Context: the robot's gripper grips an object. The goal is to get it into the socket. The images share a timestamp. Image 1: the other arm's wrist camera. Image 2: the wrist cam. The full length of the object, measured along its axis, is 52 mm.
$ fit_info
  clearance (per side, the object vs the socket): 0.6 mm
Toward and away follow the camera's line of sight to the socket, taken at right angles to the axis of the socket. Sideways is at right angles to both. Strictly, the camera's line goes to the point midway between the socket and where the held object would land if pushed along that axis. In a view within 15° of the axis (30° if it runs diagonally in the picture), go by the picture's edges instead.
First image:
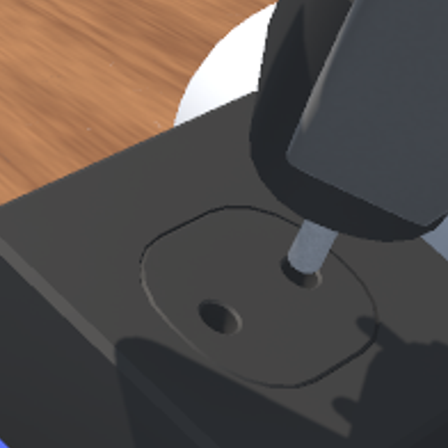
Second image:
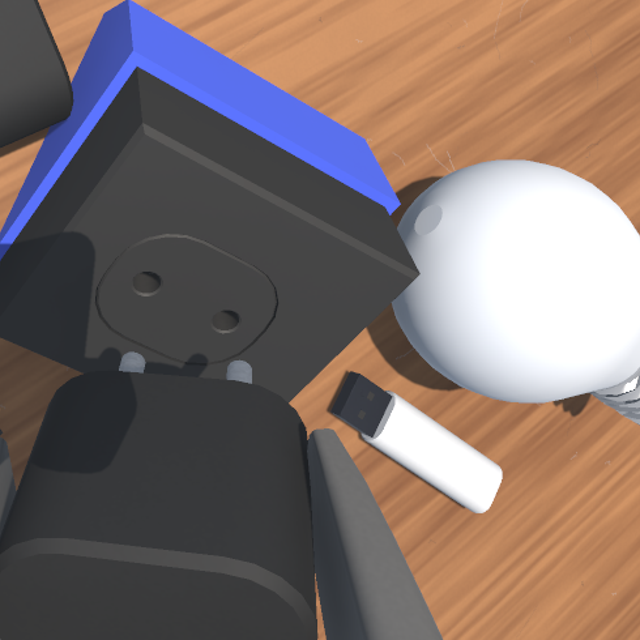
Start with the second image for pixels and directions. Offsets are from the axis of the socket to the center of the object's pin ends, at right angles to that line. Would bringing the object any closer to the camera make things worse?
Yes
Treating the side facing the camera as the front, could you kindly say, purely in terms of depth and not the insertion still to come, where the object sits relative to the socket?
In front of it
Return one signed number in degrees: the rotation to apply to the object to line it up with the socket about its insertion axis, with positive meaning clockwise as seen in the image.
35
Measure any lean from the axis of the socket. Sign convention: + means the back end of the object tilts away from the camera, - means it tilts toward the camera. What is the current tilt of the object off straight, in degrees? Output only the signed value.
-9
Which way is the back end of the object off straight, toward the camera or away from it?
Toward the camera, by 9°.
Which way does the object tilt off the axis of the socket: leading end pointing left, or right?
Right
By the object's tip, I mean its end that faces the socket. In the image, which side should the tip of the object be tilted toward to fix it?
Left
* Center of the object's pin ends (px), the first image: (311, 205)
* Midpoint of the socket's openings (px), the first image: (261, 293)
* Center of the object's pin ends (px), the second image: (186, 364)
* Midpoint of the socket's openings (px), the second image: (187, 303)
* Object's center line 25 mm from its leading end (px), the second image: (170, 468)
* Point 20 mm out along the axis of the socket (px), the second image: (197, 379)
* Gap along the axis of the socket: 17.4 mm
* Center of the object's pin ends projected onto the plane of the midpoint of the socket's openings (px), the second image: (177, 299)
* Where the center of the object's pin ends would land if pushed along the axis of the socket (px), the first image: (252, 299)
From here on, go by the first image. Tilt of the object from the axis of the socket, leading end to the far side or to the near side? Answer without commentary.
Far side
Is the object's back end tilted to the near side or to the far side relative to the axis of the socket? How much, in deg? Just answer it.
13° to the near side
